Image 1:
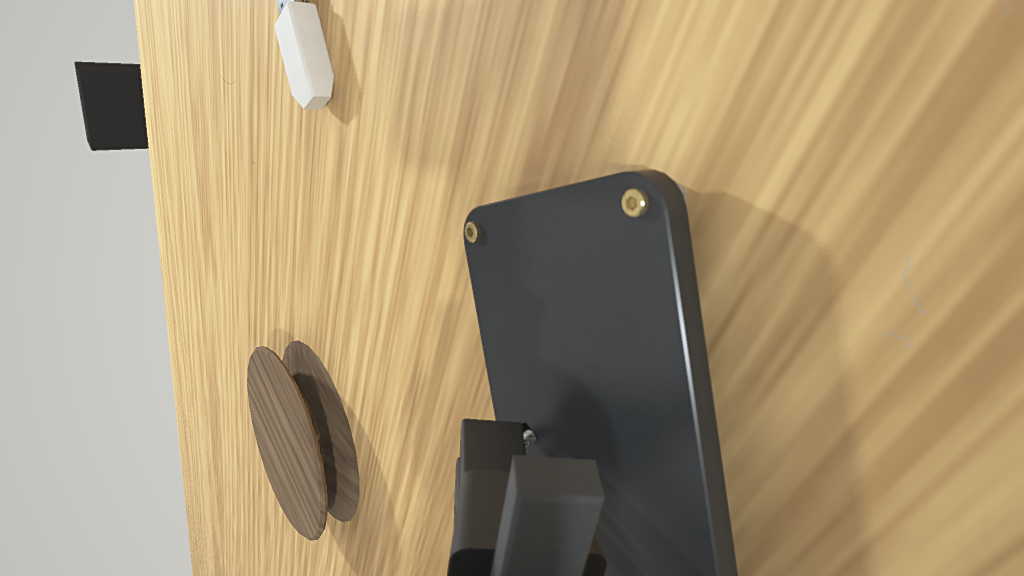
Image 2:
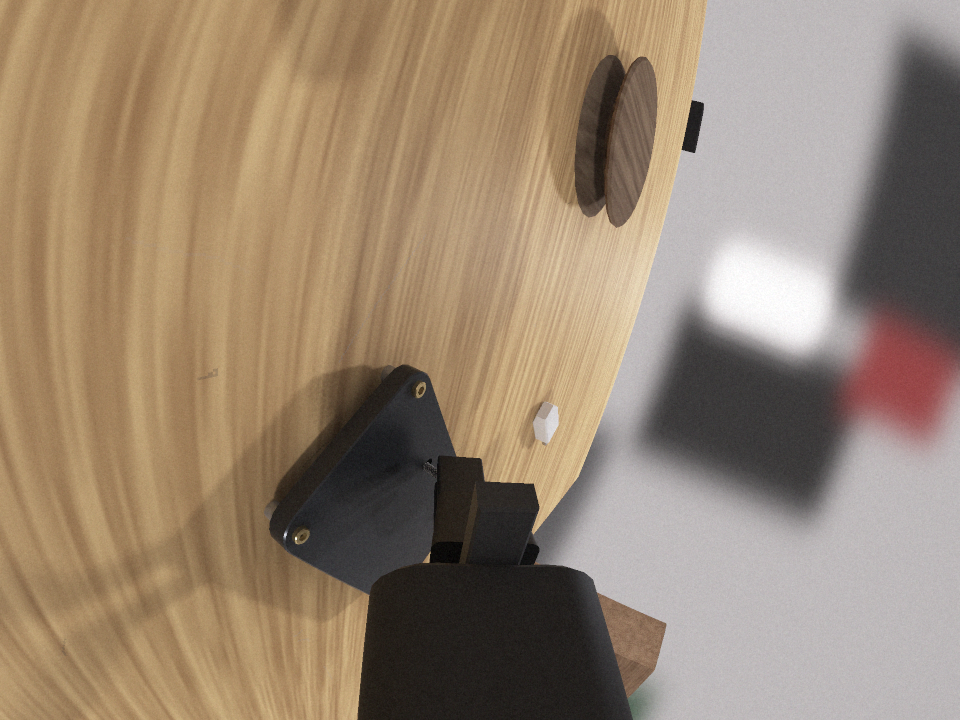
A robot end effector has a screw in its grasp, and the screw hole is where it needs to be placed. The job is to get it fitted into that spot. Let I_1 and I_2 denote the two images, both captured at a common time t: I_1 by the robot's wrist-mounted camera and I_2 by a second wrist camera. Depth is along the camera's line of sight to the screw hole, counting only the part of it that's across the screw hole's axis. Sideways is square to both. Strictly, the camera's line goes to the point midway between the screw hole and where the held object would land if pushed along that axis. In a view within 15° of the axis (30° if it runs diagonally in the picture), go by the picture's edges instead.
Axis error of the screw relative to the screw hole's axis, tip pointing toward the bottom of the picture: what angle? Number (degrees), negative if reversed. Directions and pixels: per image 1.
-7

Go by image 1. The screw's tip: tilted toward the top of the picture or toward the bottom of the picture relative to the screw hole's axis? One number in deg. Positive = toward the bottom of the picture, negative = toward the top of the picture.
-7

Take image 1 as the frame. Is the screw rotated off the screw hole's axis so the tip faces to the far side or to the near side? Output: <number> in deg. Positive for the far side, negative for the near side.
2

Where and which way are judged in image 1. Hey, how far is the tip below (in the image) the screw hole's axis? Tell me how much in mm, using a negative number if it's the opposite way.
1.7

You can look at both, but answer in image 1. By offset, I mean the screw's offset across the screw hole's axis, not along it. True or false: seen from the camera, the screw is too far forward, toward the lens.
True

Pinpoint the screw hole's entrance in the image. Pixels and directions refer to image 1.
[526, 429]

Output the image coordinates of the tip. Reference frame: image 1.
[530, 435]

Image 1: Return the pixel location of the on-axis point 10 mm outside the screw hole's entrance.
[491, 445]

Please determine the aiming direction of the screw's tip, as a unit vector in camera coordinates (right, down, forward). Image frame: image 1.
[0.69, -0.28, 0.67]

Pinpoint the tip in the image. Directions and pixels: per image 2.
[425, 466]

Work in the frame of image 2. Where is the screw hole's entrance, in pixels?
[428, 463]

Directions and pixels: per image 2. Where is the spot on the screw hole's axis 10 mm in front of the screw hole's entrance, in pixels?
[454, 477]

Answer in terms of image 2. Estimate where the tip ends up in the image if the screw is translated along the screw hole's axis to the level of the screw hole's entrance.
[424, 465]

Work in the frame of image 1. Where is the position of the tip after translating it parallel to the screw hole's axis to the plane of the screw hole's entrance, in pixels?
[531, 435]

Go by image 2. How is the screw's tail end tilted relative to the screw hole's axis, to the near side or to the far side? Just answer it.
near side
